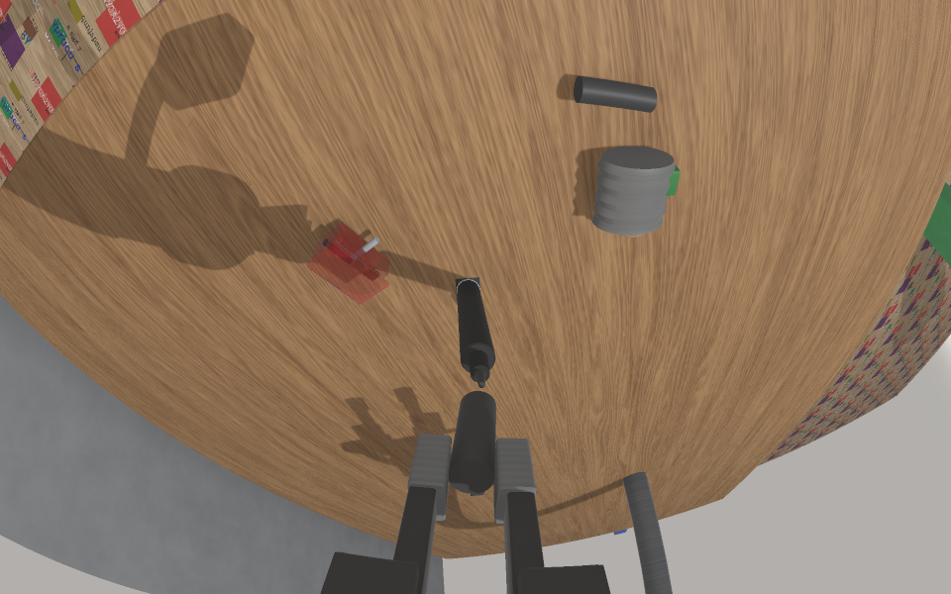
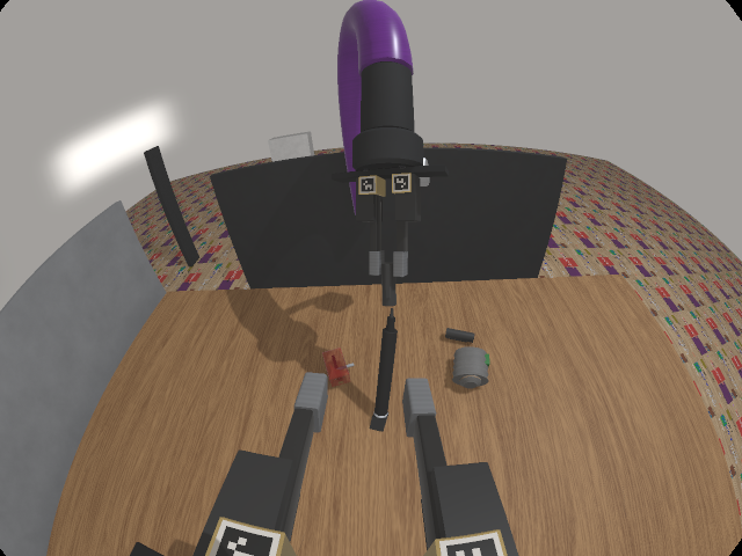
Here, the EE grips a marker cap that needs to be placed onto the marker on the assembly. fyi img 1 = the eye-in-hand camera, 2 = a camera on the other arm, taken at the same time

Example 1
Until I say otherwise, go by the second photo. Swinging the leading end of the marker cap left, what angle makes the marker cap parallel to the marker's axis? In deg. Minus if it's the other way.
6
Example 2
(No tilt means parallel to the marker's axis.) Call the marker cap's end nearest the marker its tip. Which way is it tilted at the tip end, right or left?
right
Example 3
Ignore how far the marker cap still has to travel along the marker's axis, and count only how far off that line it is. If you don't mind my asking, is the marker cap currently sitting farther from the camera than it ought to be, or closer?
closer
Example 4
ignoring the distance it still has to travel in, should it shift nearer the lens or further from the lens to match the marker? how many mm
further from the lens, 5.4 mm
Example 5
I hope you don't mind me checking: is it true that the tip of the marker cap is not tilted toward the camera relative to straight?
No
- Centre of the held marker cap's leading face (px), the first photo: x=478, y=406
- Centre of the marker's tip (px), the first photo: x=481, y=385
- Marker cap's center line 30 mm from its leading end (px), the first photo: x=473, y=457
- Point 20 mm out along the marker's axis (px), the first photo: x=486, y=415
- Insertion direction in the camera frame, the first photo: [-0.06, -0.30, 0.95]
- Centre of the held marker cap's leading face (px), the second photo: x=389, y=304
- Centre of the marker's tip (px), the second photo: x=392, y=308
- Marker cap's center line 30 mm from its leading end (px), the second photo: x=388, y=273
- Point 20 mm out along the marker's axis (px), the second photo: x=394, y=288
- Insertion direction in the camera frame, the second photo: [-0.07, 0.98, 0.19]
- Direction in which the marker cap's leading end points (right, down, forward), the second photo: [0.03, 0.99, 0.14]
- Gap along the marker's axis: 4.8 mm
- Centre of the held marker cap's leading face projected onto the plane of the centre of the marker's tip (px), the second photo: x=388, y=309
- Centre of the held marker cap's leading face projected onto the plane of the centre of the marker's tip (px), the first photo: x=477, y=399
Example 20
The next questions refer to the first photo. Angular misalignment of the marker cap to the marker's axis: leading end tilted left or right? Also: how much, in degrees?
Right, 6°
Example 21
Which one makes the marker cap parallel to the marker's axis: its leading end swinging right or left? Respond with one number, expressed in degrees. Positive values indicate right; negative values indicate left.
-6
